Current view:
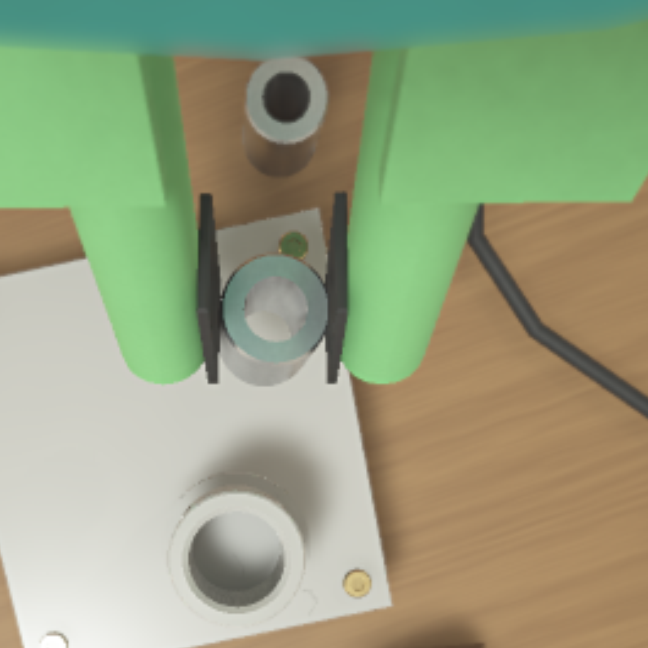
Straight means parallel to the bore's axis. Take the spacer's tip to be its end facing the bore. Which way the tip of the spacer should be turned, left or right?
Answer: It should be turned to the right.
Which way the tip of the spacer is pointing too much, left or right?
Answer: It points too much to the left.
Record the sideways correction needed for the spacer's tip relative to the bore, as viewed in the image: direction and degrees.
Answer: Right, 2°
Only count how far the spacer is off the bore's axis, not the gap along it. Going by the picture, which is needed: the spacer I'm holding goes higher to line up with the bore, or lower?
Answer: lower
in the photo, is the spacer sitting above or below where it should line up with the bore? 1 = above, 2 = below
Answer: 1
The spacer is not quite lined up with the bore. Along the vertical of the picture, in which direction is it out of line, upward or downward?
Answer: Upward
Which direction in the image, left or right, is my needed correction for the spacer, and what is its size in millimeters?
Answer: Left, 4.0 mm
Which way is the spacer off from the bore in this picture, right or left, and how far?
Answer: Right, 4.0 mm
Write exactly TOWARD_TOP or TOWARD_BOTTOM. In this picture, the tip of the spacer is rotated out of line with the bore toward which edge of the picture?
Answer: TOWARD_BOTTOM
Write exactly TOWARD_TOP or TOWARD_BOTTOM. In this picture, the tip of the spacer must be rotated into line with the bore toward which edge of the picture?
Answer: TOWARD_TOP
